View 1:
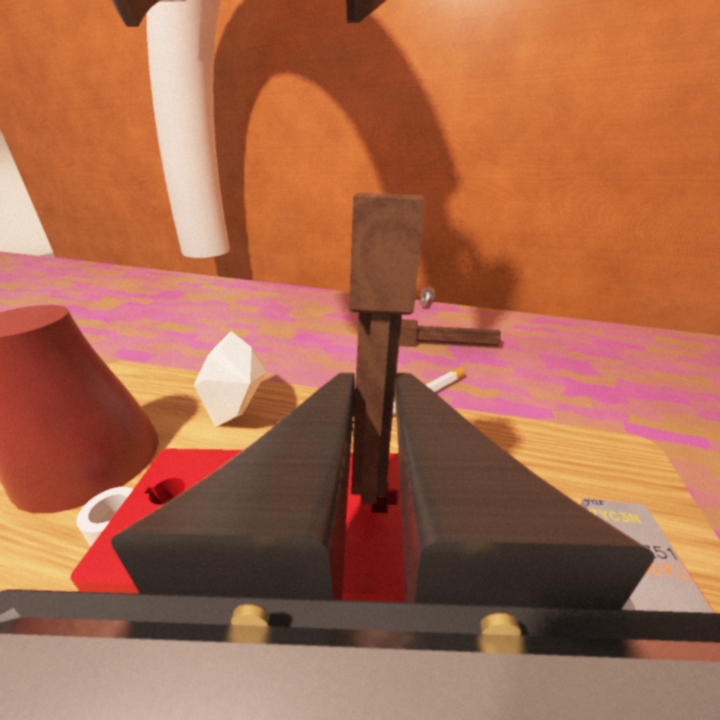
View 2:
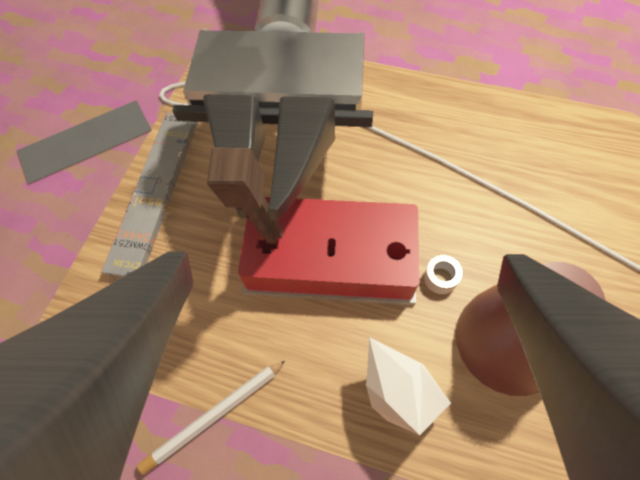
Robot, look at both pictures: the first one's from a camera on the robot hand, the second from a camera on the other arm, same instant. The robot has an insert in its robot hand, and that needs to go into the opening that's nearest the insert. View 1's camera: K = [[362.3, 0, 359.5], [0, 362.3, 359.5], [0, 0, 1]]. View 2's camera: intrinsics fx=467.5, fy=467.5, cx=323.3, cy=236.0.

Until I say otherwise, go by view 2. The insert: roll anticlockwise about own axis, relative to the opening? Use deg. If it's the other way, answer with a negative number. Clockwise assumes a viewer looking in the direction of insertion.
0

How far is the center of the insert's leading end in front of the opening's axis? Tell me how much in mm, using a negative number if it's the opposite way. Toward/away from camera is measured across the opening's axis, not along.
-1.9

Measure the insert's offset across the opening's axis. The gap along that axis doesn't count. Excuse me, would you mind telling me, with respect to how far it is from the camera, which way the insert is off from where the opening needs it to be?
Too far from the camera

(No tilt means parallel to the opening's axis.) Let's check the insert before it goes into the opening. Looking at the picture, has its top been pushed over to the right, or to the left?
Left

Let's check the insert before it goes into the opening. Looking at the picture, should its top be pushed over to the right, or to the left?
Right

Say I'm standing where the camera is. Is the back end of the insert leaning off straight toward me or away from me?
Toward

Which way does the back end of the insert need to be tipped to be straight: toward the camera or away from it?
The back end needs to be tipped away from the camera.
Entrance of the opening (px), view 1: [379, 496]
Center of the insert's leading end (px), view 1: [368, 492]
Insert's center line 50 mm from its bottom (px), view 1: [377, 359]
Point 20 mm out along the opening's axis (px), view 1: [380, 456]
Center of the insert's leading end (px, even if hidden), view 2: [273, 234]
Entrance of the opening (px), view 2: [267, 243]
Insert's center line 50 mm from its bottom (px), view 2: [253, 204]
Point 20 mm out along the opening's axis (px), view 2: [262, 229]
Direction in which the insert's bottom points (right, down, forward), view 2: [0.10, 0.31, 0.95]
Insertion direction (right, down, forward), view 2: [0.03, 0.45, 0.89]
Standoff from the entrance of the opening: 6.6 mm
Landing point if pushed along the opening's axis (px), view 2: [274, 238]
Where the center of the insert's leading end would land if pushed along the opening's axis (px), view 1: [368, 504]
